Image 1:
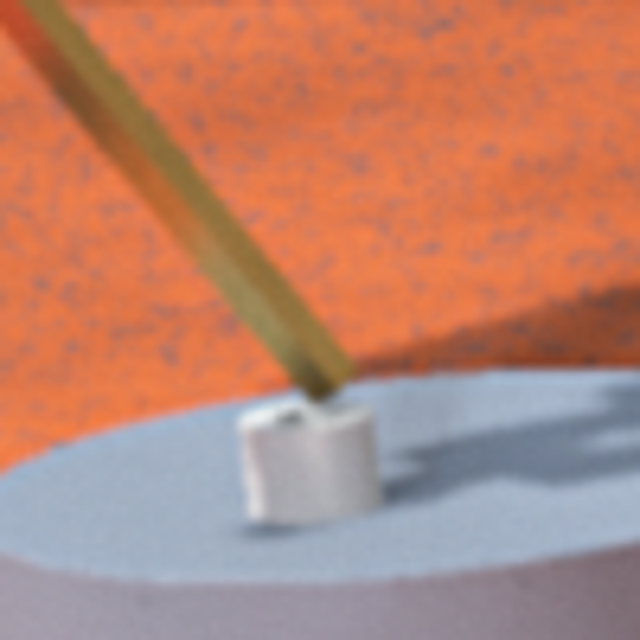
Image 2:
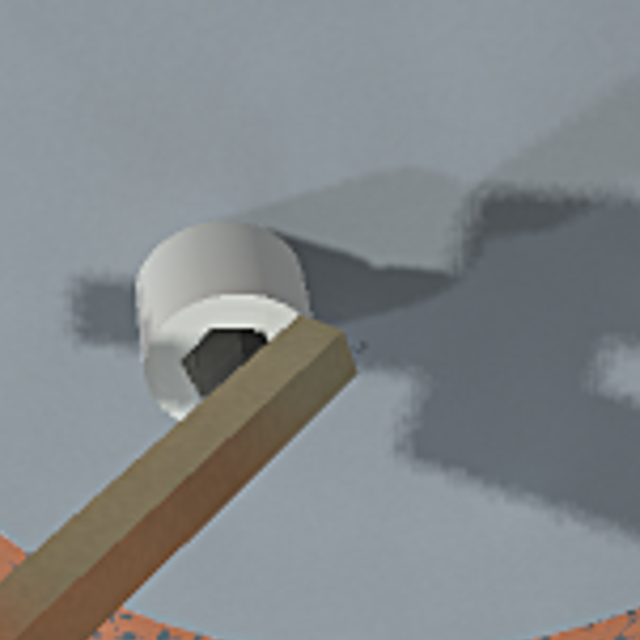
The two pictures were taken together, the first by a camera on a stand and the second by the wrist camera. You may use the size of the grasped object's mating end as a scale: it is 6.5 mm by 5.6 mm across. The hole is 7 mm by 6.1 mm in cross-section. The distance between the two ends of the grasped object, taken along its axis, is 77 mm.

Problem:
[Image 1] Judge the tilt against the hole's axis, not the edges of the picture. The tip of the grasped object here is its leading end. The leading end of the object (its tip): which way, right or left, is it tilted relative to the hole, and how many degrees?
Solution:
Right, 29.7°
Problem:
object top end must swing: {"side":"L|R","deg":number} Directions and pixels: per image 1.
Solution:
{"side":"R","deg":29.7}
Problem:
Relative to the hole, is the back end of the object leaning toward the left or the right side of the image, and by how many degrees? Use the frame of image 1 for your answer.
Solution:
Toward the left side, 29.7 degrees
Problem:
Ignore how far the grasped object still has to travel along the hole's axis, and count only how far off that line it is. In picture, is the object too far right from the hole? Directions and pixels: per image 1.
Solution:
Yes
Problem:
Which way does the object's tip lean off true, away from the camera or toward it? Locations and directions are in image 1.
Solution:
Away
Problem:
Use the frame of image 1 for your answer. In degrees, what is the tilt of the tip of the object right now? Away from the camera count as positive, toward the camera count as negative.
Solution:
+16.0°
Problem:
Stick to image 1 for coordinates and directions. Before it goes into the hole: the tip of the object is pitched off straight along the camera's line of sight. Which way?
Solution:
Away from the lens
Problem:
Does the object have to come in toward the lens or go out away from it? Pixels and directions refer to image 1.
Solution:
in
